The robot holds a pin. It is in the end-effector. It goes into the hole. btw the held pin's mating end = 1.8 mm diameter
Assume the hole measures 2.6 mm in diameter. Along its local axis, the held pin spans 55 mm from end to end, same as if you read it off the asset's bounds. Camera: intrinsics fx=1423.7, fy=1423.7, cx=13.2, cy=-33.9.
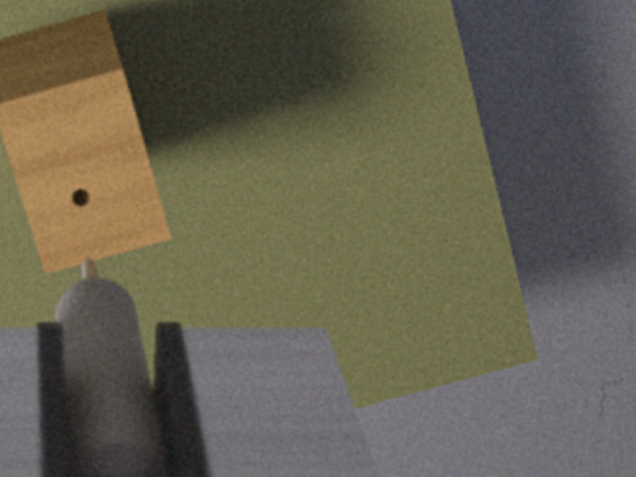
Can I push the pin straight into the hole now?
Yes. It's lined up and straight, so push it straight in.
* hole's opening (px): (80, 197)
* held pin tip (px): (88, 257)
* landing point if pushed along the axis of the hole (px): (79, 196)
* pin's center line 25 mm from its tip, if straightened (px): (100, 347)
